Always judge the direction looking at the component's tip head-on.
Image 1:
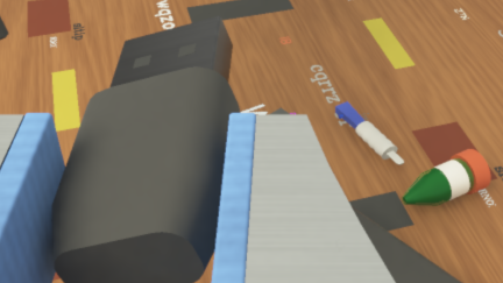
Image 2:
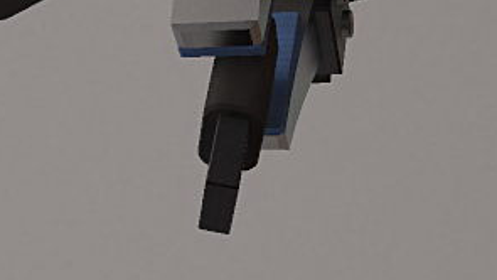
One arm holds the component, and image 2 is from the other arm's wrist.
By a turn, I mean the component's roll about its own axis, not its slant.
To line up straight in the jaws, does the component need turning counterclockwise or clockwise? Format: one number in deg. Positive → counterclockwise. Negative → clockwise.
17
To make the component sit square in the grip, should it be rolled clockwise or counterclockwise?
counterclockwise
